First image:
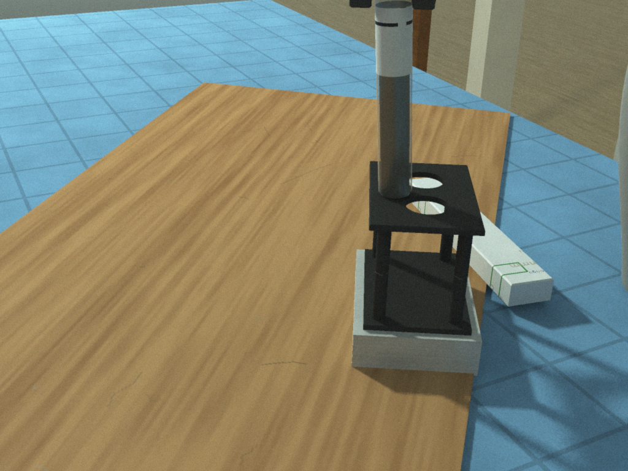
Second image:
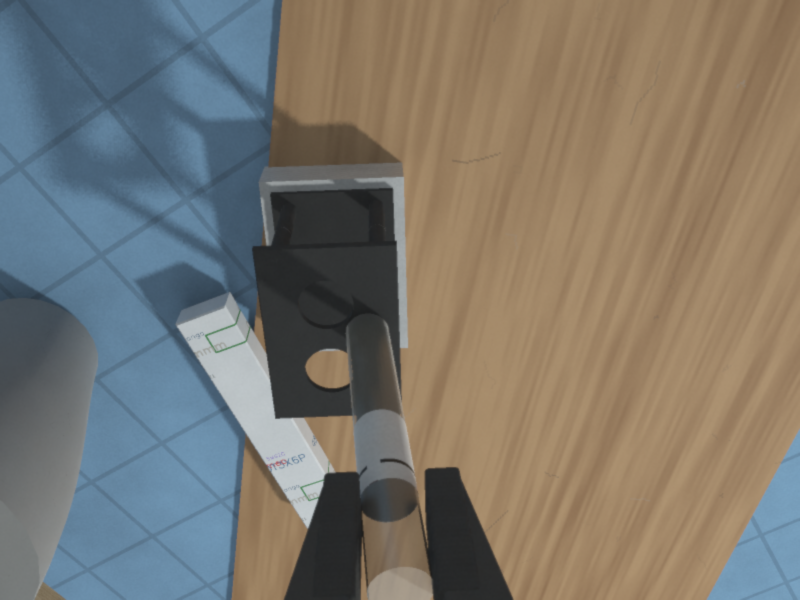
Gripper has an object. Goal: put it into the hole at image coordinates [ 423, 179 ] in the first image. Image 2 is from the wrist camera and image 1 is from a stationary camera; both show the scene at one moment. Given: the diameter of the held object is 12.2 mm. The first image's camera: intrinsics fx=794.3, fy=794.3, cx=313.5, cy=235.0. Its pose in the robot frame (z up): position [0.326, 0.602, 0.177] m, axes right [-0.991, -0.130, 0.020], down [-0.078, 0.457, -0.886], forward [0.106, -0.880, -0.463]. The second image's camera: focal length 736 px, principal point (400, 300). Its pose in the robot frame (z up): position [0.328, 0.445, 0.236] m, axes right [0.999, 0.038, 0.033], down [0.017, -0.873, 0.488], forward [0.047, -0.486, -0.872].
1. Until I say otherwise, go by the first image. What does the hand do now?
Swing the object's back end 4° right, pivoting on its tip. Move the object 10.1 mm right and 14.7 mm away from the camera. Then guide it straight in.
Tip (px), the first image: (395, 192)
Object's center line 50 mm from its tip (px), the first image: (394, 56)
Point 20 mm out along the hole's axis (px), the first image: (427, 130)
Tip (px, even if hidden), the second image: (367, 330)
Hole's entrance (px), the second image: (331, 371)
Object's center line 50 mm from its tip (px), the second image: (381, 445)
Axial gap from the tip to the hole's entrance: 0.6 mm
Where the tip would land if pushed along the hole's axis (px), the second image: (367, 329)
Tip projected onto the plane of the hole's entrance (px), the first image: (395, 193)
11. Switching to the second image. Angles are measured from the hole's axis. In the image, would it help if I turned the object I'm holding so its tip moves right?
Yes
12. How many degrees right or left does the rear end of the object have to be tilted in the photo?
4° left.
